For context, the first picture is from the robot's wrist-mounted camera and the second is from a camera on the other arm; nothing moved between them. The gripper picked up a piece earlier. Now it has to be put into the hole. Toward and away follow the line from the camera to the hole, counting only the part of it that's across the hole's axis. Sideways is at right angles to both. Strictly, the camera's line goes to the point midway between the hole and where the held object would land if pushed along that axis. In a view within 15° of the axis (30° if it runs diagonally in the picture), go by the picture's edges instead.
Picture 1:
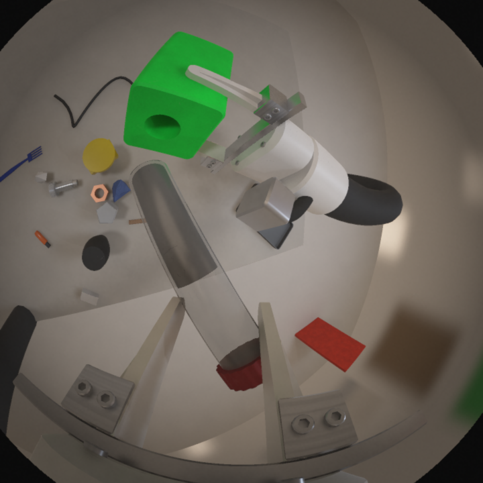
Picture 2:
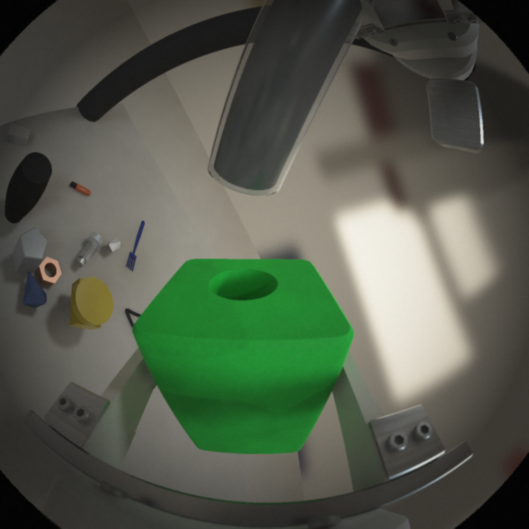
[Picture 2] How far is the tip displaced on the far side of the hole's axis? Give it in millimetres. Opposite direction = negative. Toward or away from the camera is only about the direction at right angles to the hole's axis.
0

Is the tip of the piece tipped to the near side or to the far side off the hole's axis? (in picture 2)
far side

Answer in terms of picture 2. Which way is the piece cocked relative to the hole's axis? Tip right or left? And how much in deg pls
left, 16.7°

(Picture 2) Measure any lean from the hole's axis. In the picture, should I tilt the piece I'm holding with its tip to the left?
No
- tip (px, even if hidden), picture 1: [148, 175]
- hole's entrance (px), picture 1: [162, 127]
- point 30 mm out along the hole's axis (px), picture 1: [150, 164]
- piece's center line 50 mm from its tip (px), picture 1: [183, 250]
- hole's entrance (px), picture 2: [243, 282]
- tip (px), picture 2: [243, 176]
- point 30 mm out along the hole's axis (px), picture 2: [242, 199]
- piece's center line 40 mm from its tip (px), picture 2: [291, 58]
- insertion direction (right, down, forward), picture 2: [-0.01, 0.93, 0.36]
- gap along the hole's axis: 38 mm
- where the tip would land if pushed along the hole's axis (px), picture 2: [245, 282]
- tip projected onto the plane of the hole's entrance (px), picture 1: [162, 127]

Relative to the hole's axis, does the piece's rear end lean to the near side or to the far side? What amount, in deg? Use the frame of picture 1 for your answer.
near side, 20.3°

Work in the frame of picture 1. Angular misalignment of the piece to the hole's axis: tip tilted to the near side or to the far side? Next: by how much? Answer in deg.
far side, 20.3°
